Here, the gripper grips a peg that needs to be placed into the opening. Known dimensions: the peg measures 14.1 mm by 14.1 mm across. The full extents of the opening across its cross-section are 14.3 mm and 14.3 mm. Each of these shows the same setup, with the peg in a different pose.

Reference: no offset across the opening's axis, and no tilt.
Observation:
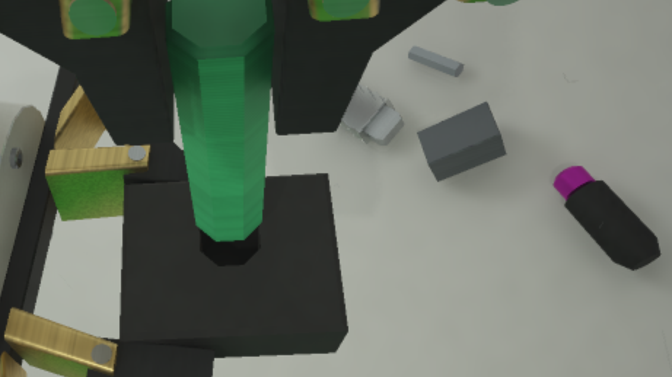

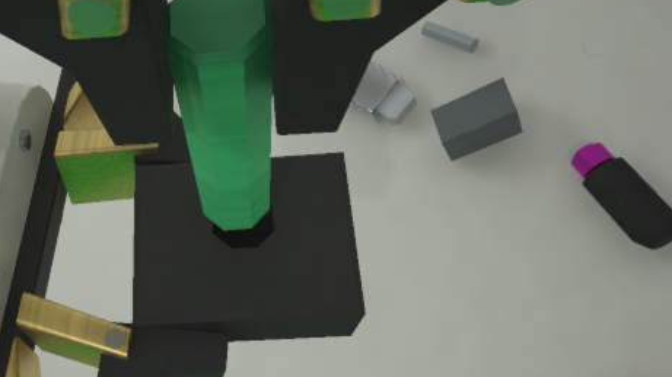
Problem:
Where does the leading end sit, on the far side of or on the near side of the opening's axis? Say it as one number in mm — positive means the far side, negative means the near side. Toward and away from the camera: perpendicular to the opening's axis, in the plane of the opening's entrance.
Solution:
0.3
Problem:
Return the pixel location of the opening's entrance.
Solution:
x=243, y=219
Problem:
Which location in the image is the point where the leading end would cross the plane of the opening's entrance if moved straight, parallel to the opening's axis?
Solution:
x=236, y=219
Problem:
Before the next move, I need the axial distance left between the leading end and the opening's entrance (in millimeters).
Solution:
8.3 mm

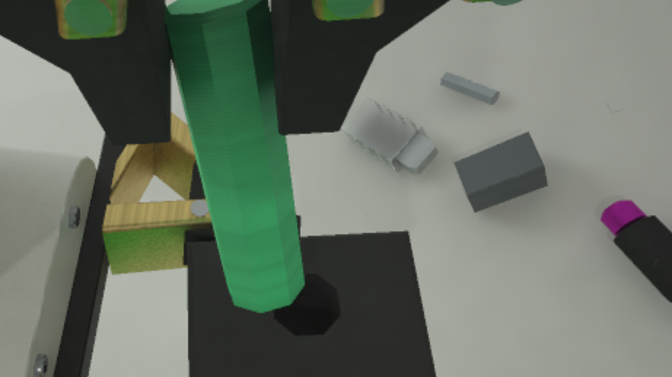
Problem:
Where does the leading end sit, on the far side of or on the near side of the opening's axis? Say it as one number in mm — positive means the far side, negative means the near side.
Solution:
-3.9
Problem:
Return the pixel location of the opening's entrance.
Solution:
x=306, y=304
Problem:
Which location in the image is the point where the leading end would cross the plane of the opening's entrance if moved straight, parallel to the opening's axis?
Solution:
x=263, y=312
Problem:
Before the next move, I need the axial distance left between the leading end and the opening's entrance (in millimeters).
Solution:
13.1 mm

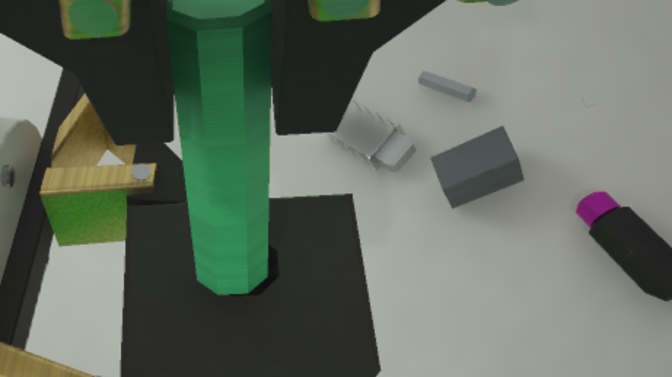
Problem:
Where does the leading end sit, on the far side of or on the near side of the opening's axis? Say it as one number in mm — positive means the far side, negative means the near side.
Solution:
-3.2
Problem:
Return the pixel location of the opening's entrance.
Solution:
x=244, y=264
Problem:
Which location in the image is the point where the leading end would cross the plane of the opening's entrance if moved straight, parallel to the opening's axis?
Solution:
x=232, y=278
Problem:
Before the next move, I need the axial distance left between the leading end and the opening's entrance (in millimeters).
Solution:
3.4 mm

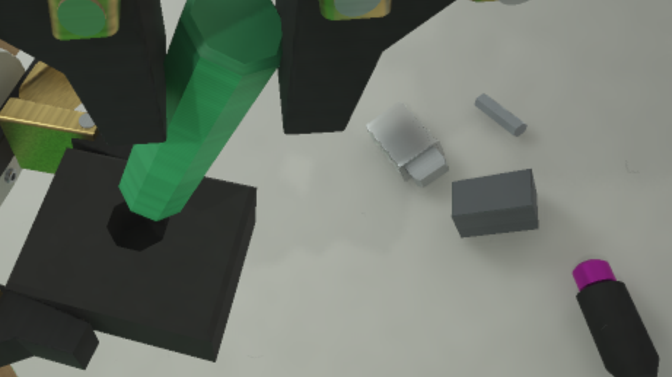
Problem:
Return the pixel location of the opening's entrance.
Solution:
x=137, y=222
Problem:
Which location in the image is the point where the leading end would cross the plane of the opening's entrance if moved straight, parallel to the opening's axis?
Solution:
x=161, y=221
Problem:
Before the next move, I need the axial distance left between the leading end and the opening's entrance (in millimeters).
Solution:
14.5 mm

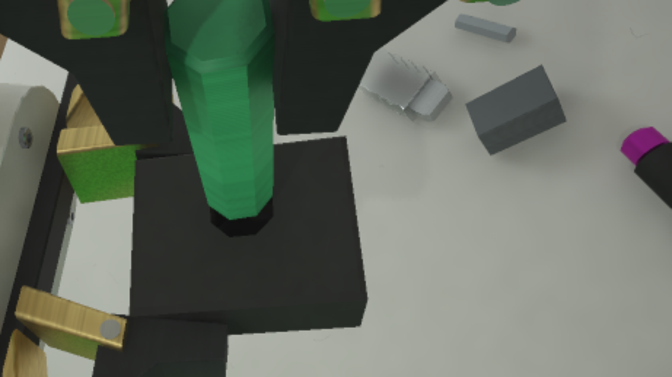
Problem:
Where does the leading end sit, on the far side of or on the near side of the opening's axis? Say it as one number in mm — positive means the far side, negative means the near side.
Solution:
1.5
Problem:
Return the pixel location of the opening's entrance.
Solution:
x=241, y=207
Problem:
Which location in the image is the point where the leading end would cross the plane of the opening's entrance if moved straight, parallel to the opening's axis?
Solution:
x=241, y=202
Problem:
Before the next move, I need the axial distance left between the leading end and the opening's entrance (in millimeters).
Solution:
5.3 mm

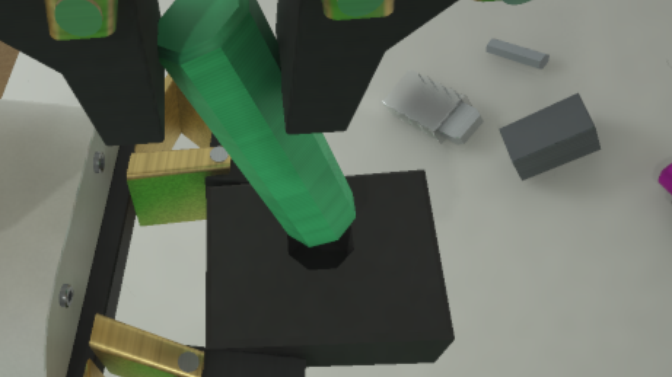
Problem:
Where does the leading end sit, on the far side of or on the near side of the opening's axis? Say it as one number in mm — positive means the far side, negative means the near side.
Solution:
-0.1
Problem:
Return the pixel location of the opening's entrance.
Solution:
x=319, y=240
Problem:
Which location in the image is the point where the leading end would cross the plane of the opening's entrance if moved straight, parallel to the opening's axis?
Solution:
x=320, y=240
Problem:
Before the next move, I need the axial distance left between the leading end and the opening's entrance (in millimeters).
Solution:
10.7 mm

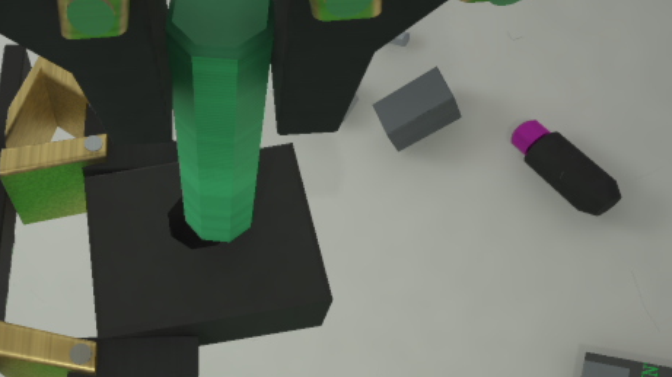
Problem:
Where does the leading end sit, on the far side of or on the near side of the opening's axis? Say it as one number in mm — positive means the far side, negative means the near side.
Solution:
-2.1
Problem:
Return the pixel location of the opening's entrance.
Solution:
x=200, y=219
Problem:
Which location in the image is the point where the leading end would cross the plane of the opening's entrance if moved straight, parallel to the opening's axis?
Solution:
x=220, y=225
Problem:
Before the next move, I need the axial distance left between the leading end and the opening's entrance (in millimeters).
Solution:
5.3 mm
